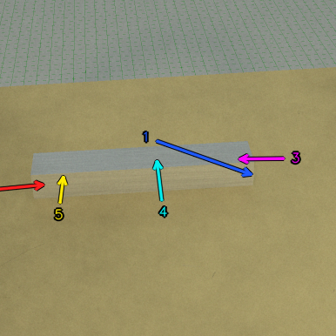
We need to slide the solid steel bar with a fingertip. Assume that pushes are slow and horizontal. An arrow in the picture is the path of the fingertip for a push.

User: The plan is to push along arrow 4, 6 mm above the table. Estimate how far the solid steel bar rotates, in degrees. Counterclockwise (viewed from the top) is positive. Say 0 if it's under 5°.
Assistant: 29
